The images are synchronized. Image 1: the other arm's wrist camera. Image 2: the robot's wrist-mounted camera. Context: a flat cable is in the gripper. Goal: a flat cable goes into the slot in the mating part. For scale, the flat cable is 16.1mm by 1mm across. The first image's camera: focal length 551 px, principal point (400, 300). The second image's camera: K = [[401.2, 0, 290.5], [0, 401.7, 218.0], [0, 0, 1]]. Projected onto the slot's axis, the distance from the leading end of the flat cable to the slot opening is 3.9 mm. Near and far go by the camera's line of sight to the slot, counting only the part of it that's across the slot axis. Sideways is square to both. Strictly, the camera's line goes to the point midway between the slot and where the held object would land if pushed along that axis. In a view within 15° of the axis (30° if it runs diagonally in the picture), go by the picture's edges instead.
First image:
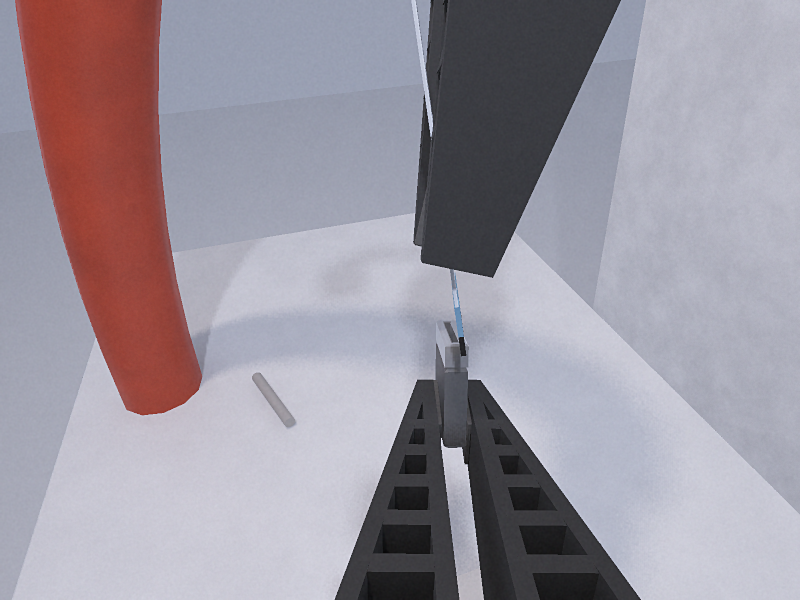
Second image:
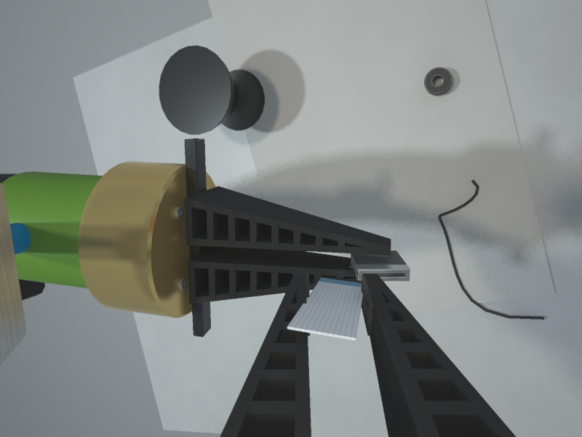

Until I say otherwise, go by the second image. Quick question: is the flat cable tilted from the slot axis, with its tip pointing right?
Yes

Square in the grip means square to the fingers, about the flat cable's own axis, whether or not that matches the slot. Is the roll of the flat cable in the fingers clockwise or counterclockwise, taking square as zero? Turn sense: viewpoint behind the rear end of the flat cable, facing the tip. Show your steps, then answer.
Across its tip, its midline runs from (322, 276) to (365, 282)
Square in the fingers, that would run from (322, 278) to (365, 280)
So it's rolled about 6° clockwise
Answer: Clockwise

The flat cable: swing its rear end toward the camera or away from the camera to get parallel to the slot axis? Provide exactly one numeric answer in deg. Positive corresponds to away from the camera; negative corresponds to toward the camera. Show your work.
Tip at (343, 279)
50 mm back along its center line: (326, 320)
If it were straight, that would be at (364, 354)
The difference has a component of 41.5 px toward the camera
At about 3.57 px/mm, that's 41.5 / 3.57 = 11.6 mm
Its rear end leans asin(11.6 / 50) = 13° that way, so its tip points away from the camera
Answer: 13

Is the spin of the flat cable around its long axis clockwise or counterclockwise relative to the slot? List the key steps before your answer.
Across its tip, its midline runs from (322, 276) to (365, 282)
Matched to the slot, that would run from (322, 278) to (365, 280)
So it's rolled about 5° clockwise
Answer: Clockwise

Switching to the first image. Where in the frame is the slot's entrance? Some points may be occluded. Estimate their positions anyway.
(451, 331)

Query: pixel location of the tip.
(461, 335)

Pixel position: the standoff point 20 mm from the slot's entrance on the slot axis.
(452, 243)

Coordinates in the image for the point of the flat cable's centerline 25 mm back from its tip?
(443, 212)

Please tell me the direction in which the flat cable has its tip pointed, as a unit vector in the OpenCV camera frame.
[0.17, 0.90, 0.41]

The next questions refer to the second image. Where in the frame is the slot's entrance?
(384, 275)

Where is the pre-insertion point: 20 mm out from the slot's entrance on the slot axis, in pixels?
(396, 297)

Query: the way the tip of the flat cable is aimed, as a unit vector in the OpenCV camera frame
[0.22, -0.06, 0.97]

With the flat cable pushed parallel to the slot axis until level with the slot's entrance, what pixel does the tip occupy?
(342, 275)

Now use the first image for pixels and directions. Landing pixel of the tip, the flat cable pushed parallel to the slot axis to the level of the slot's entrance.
(460, 353)
